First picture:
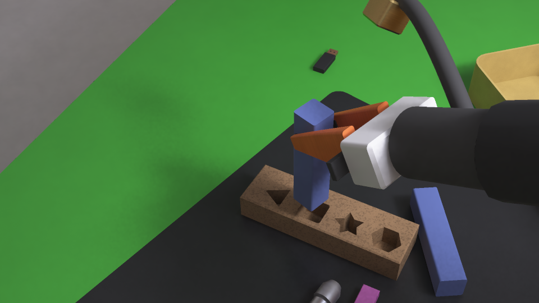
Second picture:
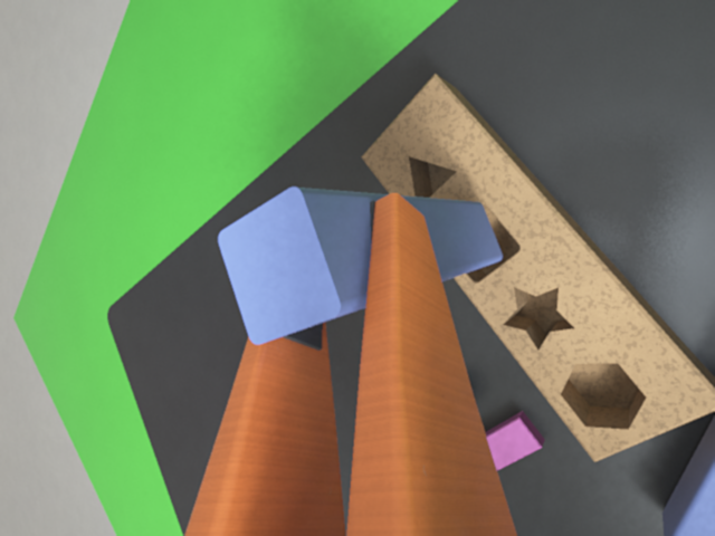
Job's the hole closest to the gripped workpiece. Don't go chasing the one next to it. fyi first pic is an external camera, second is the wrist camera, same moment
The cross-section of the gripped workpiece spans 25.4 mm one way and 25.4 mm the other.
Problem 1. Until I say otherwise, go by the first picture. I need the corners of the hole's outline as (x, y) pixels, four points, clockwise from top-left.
(306, 196), (330, 205), (318, 223), (295, 213)

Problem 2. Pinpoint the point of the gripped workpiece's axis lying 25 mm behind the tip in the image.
(311, 180)

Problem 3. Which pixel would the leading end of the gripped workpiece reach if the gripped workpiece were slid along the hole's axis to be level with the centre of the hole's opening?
(310, 208)

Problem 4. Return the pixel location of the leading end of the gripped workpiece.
(310, 197)

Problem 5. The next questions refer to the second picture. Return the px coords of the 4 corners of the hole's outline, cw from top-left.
(440, 239), (483, 201), (522, 248), (474, 284)

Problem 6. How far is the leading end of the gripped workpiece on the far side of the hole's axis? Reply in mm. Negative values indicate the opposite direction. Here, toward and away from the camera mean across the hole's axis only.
1.1

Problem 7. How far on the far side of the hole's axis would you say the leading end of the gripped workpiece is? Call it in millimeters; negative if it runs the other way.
1.1

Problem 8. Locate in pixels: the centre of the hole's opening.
(479, 243)

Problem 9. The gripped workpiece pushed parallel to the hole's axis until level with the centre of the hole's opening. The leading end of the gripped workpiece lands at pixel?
(475, 239)

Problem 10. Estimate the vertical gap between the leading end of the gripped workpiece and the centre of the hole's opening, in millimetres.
16.4

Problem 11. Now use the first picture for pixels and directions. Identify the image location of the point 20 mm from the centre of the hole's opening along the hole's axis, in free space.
(313, 196)

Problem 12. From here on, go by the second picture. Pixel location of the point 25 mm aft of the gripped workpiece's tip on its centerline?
(440, 244)

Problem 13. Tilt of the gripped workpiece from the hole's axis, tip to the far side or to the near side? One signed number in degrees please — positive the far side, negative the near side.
0

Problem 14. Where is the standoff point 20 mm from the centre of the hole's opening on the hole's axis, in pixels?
(463, 246)

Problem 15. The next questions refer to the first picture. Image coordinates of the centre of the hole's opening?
(312, 209)

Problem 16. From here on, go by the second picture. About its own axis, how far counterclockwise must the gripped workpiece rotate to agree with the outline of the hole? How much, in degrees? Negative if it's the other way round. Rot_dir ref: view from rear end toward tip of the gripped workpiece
18

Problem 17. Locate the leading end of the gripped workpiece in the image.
(463, 241)

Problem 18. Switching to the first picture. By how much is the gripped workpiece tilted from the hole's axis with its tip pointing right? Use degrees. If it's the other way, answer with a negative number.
0
